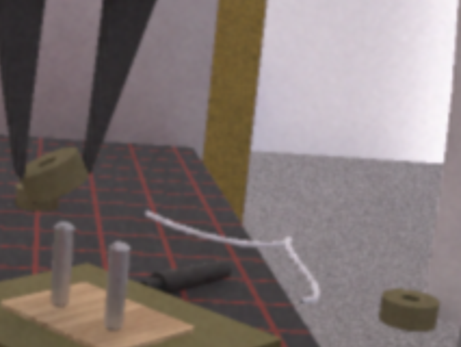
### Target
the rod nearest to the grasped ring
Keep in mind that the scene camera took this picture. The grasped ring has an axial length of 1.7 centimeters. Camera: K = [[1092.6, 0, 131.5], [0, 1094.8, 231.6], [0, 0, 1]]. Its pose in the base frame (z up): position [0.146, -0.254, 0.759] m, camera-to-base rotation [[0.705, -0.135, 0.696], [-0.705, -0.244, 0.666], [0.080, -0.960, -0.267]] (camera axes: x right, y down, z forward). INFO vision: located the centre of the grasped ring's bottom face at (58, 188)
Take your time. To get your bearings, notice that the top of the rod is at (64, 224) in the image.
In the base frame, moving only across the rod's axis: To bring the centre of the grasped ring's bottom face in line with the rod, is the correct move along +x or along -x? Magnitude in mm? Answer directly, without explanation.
4.5 mm +x

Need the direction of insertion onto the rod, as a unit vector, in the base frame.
[0.00, 0.00, -1.00]

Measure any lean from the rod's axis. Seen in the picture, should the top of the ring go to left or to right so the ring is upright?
right

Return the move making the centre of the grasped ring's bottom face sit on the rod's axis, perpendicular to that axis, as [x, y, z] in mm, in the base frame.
[4.5, -2.0, 0.0]

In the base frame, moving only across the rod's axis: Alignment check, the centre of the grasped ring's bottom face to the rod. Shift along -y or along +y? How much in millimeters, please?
2.0 mm -y

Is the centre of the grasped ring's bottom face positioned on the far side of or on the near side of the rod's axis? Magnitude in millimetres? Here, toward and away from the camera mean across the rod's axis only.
Hard to tell from this view: probably between 19.0 mm to the near side and 1.0 mm to the far side. A closer look or another angle would help.

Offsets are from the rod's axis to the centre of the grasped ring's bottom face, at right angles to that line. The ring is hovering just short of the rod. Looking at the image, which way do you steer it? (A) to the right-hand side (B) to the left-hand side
A

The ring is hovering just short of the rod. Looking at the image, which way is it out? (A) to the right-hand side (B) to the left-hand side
B

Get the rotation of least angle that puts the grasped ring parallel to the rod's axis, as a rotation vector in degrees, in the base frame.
[16, 22, 0]

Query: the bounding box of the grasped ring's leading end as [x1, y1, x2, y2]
[28, 173, 88, 203]

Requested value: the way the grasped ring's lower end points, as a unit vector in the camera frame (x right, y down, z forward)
[0.38, 0.87, 0.31]

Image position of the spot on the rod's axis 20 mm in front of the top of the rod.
(66, 190)

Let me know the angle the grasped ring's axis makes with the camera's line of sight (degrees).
75.3

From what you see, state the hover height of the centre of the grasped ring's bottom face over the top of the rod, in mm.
21.2

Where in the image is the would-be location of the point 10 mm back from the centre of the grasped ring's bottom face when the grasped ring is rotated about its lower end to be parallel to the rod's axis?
(59, 170)

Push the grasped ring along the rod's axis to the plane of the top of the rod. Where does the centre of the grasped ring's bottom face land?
(56, 224)
